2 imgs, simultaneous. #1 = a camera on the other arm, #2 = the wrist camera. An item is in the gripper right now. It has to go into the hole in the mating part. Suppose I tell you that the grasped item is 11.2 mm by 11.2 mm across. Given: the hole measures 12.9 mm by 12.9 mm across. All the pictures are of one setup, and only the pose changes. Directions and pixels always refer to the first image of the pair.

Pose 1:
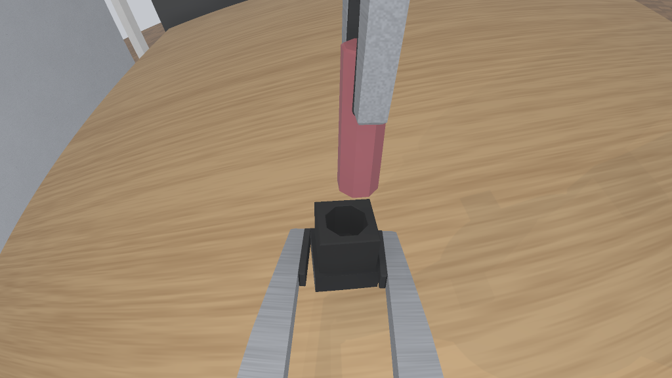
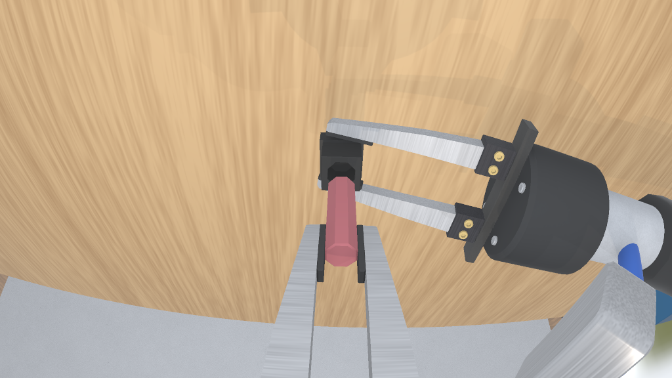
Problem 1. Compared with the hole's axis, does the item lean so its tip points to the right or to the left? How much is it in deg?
right, 1 degree
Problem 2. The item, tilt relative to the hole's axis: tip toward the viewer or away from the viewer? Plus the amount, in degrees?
0 degrees
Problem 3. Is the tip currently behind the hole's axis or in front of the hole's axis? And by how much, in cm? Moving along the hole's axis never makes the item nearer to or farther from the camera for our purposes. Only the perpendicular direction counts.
behind, 0.05 cm
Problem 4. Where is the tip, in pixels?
[357, 185]
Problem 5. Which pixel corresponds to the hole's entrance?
[346, 219]
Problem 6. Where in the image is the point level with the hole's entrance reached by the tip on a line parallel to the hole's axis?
[353, 219]

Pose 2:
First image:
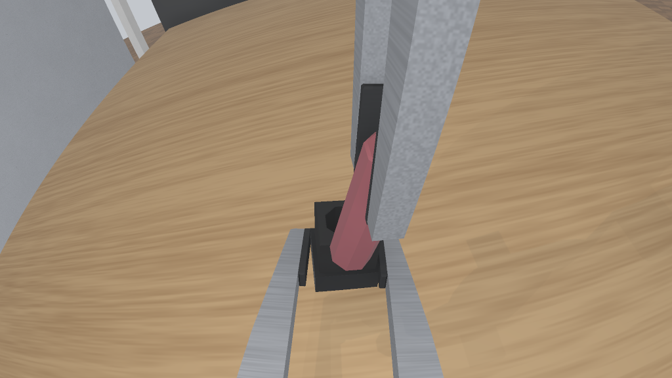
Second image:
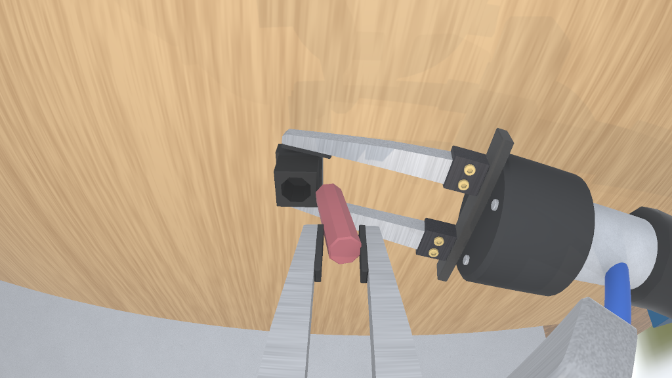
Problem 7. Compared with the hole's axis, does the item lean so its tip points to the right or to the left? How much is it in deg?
left, 9 degrees
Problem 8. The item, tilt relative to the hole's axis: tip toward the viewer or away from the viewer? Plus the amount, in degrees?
away, 8 degrees
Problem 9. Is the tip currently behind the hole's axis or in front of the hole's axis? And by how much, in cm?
in front, 1.43 cm
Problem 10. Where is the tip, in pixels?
[349, 253]
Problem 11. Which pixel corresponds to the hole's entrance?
[346, 219]
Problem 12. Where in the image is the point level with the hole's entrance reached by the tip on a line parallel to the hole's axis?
[349, 256]

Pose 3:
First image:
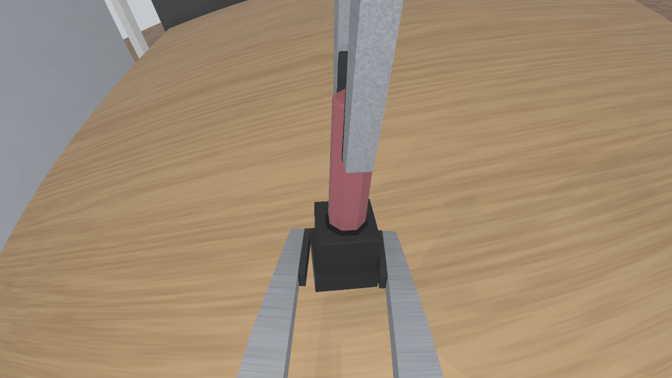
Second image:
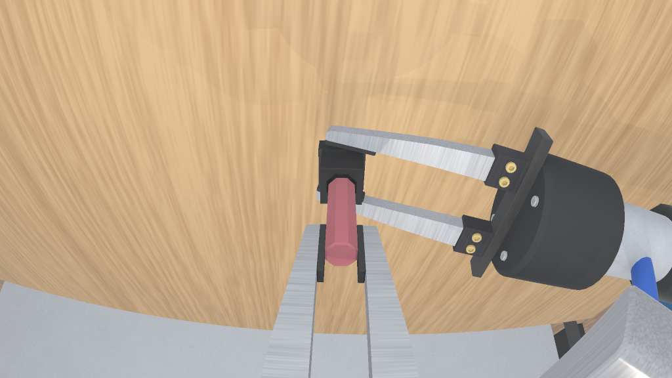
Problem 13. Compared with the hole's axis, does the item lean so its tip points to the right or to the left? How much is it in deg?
0 degrees
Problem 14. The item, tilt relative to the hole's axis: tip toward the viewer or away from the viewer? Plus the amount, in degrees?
0 degrees
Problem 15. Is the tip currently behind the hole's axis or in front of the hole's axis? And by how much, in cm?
0.00 cm
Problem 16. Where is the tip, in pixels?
[346, 218]
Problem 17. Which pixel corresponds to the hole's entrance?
[346, 219]
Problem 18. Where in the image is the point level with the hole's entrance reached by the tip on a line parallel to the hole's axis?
[346, 219]

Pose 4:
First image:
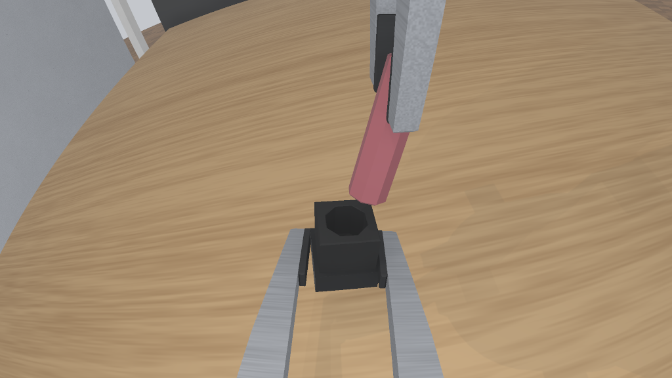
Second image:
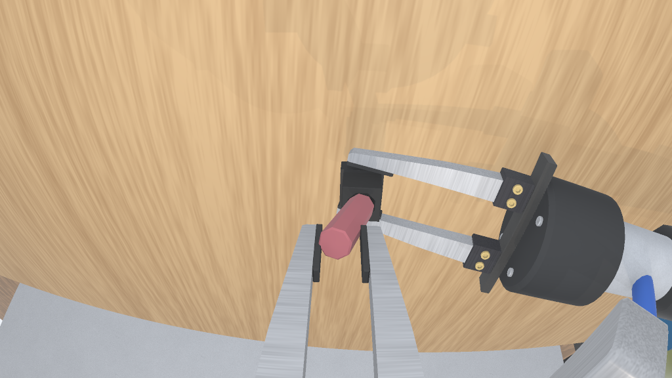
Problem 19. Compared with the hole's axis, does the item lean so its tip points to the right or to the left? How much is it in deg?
left, 10 degrees
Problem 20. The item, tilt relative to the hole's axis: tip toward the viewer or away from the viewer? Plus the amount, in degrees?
toward, 16 degrees
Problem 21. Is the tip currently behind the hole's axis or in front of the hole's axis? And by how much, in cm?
behind, 0.16 cm
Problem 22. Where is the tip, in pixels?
[366, 195]
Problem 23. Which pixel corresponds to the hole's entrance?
[346, 219]
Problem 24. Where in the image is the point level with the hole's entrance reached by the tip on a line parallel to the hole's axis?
[363, 218]

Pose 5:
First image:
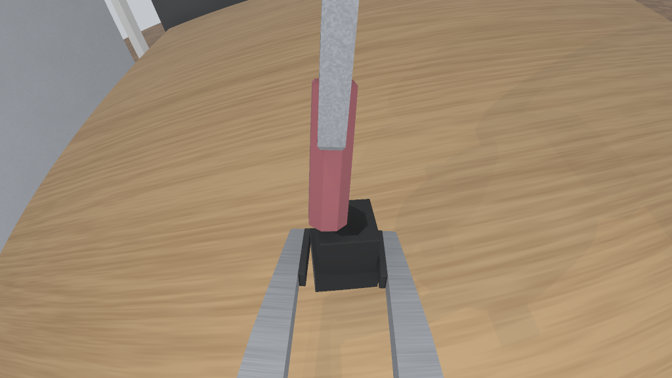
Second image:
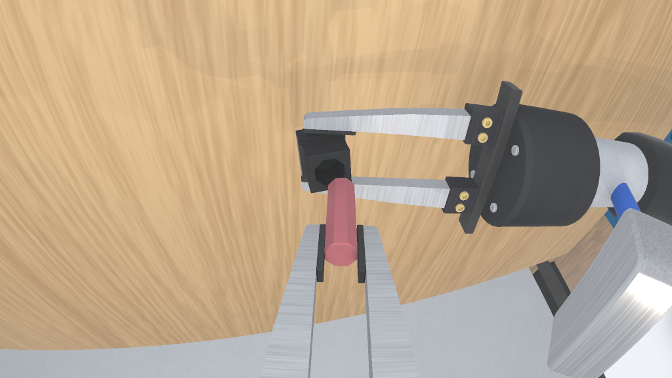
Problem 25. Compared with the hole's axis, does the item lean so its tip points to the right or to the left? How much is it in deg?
0 degrees
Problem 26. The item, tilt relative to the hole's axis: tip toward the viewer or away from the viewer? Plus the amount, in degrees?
toward, 13 degrees
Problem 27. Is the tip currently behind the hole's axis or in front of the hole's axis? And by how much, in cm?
in front, 0.48 cm
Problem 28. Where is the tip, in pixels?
[327, 221]
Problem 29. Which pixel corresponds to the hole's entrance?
[346, 219]
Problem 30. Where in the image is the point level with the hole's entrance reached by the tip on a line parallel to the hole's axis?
[327, 230]
